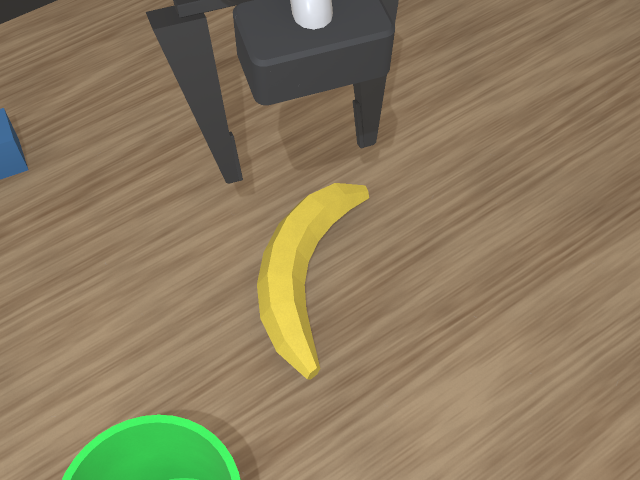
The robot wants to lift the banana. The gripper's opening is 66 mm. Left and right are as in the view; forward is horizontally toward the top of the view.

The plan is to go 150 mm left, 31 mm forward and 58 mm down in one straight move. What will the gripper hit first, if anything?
Nothing
